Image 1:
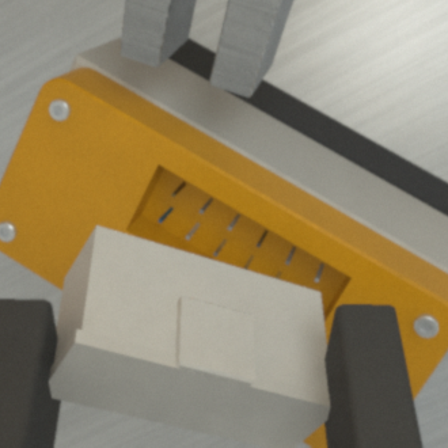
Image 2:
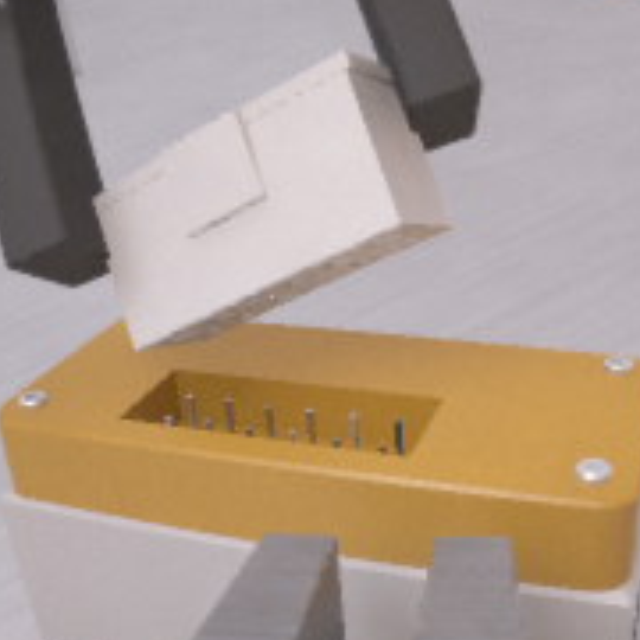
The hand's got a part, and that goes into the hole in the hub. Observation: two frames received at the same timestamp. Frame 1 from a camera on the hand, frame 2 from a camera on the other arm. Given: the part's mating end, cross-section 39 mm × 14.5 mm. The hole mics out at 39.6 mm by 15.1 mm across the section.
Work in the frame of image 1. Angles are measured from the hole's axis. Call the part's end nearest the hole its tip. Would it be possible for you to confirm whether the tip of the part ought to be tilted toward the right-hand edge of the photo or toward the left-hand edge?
It ought to be tilted toward the right-hand edge.
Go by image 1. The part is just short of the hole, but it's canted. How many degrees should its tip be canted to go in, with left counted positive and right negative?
-14.0°
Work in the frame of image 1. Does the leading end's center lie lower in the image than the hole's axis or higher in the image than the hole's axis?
higher
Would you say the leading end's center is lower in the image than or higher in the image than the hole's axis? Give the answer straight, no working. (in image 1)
higher
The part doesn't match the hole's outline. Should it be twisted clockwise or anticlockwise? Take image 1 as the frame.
anticlockwise
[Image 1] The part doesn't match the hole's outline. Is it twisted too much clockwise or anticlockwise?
clockwise
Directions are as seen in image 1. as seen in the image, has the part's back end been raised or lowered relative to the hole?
it's been lowered.
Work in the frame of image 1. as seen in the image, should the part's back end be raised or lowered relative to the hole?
it should be raised.
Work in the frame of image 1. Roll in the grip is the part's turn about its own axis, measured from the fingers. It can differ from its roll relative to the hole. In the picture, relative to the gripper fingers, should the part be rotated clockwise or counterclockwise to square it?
It should be rotated counterclockwise.
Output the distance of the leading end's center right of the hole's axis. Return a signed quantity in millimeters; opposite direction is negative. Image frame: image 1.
-3
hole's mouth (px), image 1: x=234, y=253
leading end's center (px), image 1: x=194, y=283
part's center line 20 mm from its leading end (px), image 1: x=191, y=400
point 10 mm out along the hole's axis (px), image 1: x=219, y=276
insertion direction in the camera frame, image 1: [0.27, -0.20, 0.94]
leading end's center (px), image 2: x=288, y=290
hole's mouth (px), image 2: x=278, y=408
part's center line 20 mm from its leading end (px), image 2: x=238, y=139
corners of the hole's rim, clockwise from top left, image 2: x=118, y=418, x=174, y=369, x=443, y=398, x=409, y=457
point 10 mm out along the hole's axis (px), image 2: x=270, y=336
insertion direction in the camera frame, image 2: [-0.02, 0.89, 0.45]
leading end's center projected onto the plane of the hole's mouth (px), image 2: x=299, y=411
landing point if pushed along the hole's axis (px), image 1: x=220, y=245
